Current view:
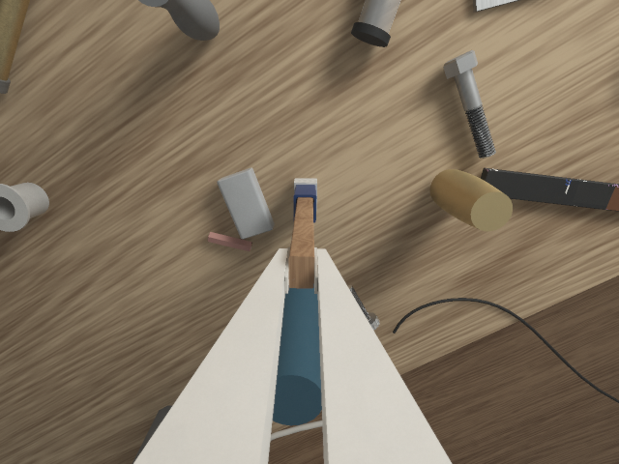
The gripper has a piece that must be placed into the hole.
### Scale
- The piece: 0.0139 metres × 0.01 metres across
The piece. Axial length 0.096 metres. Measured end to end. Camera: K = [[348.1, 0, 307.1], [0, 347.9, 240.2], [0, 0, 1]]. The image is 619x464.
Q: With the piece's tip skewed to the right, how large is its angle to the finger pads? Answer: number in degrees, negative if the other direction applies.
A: 0
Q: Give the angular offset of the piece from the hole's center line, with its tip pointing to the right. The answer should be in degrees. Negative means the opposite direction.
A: 0
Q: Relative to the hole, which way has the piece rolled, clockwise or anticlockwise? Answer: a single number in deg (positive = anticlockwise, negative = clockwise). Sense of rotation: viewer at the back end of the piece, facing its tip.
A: 0
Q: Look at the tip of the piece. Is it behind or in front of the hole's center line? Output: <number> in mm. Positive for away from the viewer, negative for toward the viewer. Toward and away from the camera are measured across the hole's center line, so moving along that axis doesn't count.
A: -0.6
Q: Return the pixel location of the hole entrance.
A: (304, 209)
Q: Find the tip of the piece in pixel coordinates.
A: (305, 208)
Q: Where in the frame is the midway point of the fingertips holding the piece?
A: (302, 254)
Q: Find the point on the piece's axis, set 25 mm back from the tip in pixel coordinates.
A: (304, 219)
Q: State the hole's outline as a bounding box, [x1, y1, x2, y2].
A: [296, 197, 313, 220]
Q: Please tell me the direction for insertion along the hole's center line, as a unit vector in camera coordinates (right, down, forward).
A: [0.01, -0.35, 0.94]
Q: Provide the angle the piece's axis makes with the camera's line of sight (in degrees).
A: 15
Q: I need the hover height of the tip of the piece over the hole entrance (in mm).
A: 0.2
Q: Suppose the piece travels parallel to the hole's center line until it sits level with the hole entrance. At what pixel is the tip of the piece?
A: (305, 208)
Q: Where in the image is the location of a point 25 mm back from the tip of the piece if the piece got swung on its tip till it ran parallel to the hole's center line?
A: (304, 219)
